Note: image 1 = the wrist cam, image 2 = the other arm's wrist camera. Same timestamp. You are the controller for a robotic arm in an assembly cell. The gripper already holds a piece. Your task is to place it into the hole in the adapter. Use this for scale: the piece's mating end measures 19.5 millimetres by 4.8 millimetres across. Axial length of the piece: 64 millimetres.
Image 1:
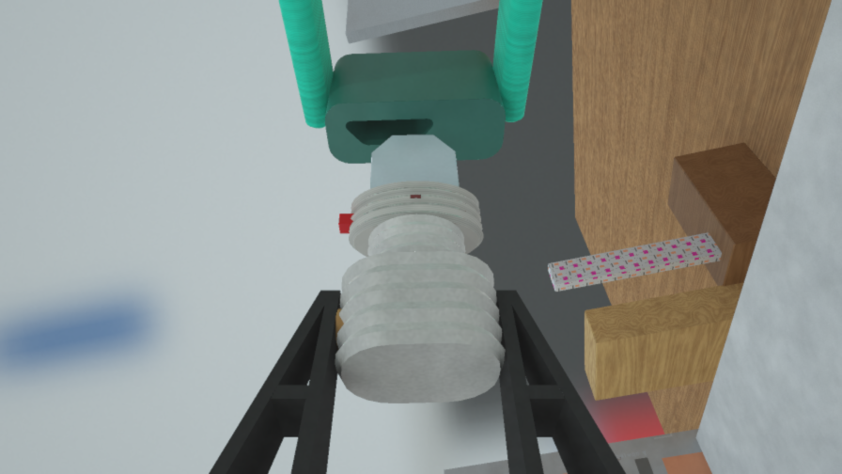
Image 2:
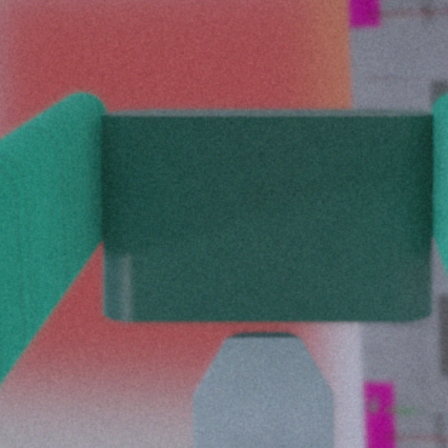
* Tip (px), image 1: [412, 139]
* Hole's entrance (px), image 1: [390, 132]
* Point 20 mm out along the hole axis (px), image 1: [389, 180]
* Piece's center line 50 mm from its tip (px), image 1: [418, 306]
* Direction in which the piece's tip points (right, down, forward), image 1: [-0.03, -0.74, 0.68]
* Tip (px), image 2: [263, 334]
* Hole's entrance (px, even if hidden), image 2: [223, 305]
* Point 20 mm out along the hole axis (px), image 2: [223, 447]
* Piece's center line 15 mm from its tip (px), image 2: [264, 437]
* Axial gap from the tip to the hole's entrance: 0.4 cm
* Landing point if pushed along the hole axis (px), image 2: [263, 306]
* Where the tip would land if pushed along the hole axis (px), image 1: [412, 130]

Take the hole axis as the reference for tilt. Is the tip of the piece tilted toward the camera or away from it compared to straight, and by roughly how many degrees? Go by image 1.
Toward the camera, 4°

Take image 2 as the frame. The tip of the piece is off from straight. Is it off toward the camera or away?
toward

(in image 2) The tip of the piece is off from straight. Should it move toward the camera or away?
away

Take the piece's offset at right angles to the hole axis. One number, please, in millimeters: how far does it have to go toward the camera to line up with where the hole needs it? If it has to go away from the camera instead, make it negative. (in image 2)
-1 mm

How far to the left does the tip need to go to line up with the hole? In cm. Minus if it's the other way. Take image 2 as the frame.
0.6

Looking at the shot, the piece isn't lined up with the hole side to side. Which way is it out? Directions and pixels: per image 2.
Right
